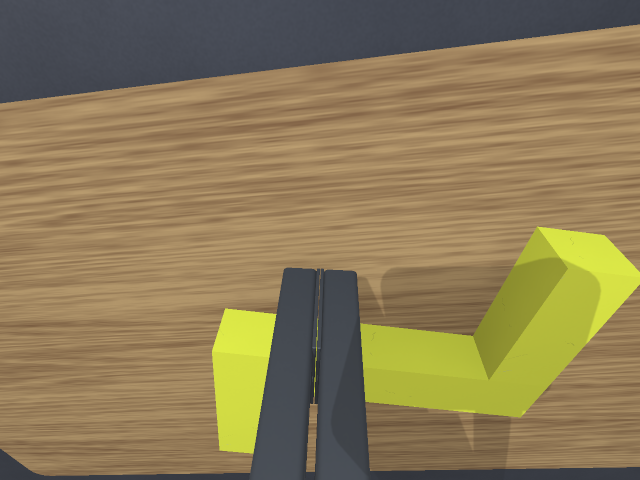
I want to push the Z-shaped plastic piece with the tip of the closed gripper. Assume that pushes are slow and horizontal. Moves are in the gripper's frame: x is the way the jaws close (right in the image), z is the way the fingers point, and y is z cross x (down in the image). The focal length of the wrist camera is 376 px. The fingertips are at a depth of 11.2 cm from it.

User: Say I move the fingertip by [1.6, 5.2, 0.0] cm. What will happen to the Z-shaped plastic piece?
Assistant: It slides, and turns counterclockwise by about 30° (seen from above).

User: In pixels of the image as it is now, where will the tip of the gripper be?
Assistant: [356, 394]

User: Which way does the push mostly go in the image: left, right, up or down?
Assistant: down

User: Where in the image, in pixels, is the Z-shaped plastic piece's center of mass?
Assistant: [374, 363]

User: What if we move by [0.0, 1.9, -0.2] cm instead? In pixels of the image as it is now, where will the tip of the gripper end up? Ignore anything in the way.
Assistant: [316, 342]

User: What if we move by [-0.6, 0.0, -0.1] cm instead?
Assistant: [297, 299]

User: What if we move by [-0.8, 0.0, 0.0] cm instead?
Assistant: [291, 296]
